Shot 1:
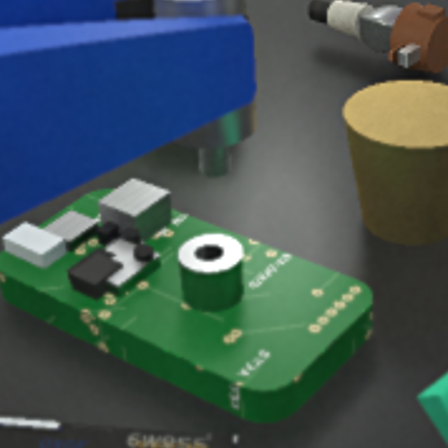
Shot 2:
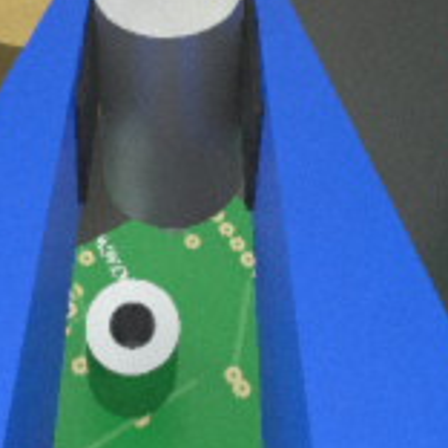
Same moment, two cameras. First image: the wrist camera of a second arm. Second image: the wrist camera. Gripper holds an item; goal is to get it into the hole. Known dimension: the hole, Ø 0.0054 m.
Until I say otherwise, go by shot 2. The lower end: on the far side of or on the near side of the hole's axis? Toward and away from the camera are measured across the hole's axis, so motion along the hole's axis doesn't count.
far side
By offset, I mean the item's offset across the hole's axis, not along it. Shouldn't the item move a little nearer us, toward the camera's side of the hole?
Yes
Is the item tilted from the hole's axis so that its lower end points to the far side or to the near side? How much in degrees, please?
0°
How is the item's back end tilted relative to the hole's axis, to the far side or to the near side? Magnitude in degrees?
0°
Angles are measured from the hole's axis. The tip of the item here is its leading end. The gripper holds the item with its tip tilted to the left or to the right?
The tip is tilted to the right.
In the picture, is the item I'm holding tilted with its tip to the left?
No
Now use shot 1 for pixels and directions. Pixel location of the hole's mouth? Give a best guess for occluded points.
(209, 252)
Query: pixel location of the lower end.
(215, 170)
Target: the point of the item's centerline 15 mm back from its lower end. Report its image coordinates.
(207, 82)
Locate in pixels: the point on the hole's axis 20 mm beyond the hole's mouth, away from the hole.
(201, 148)
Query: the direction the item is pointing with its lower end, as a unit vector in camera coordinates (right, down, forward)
[0.11, 0.83, 0.54]
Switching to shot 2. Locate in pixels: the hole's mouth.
(132, 324)
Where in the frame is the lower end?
(174, 214)
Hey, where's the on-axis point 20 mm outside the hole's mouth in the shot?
(133, 206)
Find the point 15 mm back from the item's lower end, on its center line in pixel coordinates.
(171, 111)
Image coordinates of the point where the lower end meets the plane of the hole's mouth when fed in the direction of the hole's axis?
(170, 320)
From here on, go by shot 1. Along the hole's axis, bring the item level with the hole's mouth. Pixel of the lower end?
(222, 265)
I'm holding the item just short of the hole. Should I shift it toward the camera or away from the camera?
I should shift it away from the camera.
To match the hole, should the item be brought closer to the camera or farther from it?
Farther
